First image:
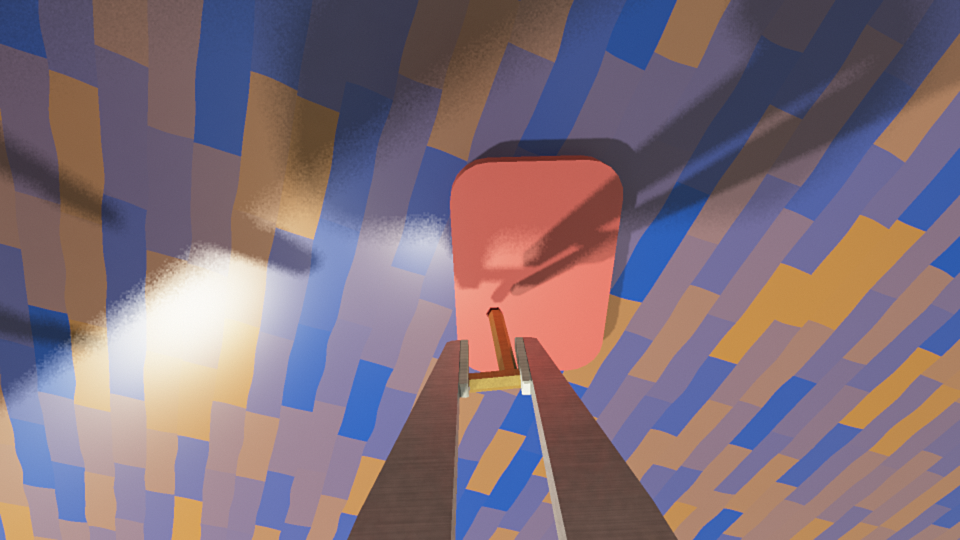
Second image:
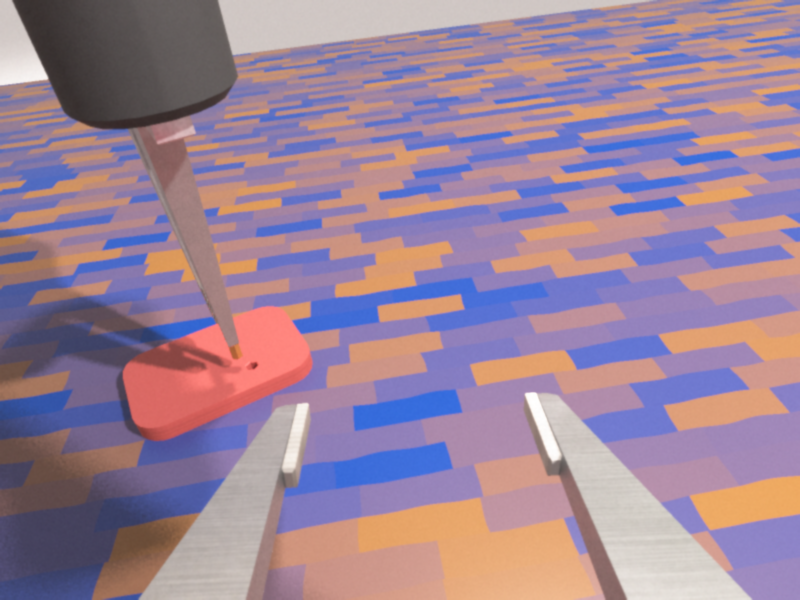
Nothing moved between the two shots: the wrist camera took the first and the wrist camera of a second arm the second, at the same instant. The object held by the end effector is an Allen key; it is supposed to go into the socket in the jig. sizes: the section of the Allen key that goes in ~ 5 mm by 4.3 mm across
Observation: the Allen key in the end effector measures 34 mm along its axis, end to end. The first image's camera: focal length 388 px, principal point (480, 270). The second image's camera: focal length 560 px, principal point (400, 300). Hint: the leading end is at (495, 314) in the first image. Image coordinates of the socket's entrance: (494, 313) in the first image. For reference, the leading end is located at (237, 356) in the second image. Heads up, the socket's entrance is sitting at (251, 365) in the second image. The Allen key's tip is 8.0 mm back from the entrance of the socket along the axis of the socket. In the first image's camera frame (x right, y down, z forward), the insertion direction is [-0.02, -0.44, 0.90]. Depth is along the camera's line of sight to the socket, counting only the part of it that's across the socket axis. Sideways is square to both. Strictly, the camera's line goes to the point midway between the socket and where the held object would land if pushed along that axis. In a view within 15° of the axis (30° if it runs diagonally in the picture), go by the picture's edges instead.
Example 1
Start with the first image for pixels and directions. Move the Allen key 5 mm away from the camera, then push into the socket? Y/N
No. Swing the Allen key's back end 4° left, pivoting on its leading end. Then make that move, and push it straight in.
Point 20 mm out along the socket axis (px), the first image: (498, 348)
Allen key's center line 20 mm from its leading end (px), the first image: (504, 352)
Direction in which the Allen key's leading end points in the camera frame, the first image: [-0.09, -0.44, 0.89]
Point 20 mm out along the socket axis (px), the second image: (240, 332)
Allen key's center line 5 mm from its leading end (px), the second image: (234, 347)
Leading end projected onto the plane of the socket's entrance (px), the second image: (242, 369)
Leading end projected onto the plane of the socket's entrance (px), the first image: (494, 302)
